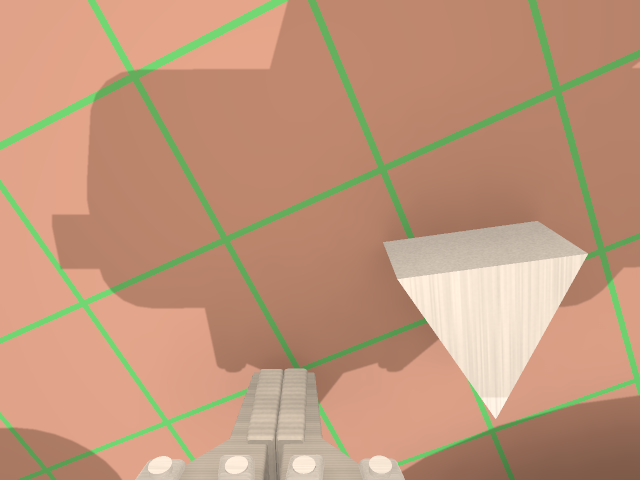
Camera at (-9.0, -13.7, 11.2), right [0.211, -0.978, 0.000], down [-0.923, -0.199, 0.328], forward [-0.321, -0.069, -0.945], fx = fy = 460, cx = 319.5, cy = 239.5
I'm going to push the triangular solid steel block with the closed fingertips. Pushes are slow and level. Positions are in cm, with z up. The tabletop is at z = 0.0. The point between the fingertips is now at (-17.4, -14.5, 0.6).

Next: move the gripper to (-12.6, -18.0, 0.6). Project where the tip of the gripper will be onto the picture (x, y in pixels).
(459, 266)

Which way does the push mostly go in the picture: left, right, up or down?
right

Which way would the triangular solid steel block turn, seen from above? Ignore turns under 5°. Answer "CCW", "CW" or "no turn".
CW
